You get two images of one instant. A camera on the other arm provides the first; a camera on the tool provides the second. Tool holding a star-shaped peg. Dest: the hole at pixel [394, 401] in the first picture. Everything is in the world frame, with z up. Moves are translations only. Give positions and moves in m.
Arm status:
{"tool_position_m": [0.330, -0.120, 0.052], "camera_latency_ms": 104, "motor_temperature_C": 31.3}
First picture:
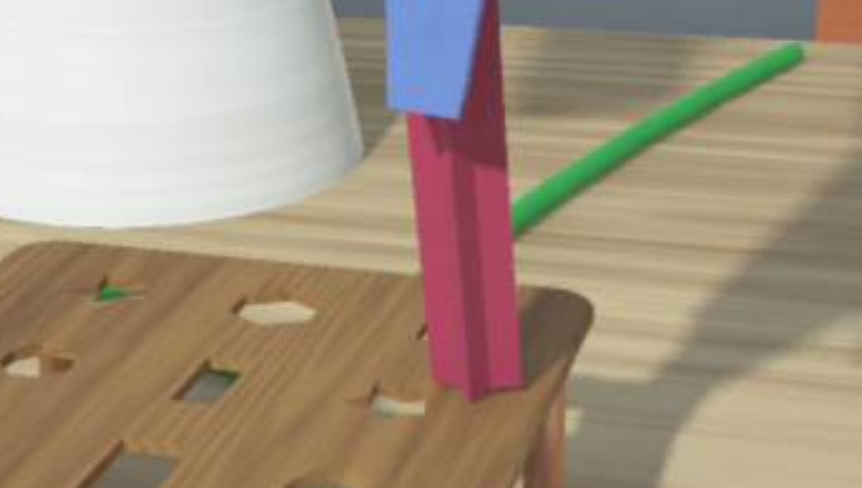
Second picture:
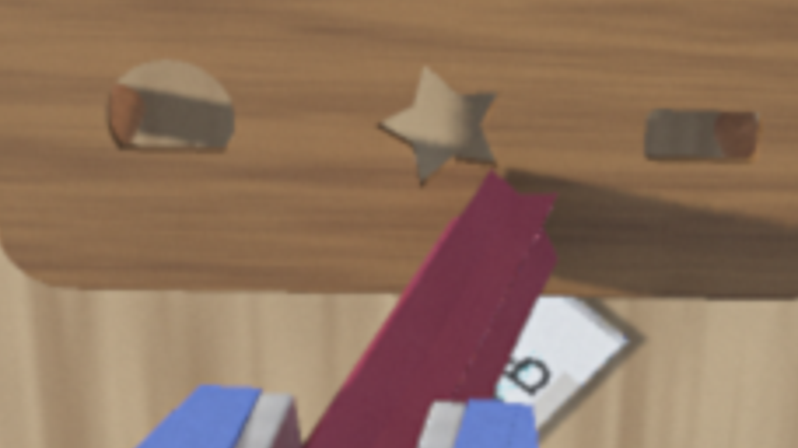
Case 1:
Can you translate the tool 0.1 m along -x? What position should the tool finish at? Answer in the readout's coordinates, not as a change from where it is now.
[0.230, -0.120, 0.052]

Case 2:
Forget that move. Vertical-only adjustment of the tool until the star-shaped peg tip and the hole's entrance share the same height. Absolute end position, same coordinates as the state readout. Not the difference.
[0.330, -0.120, 0.051]
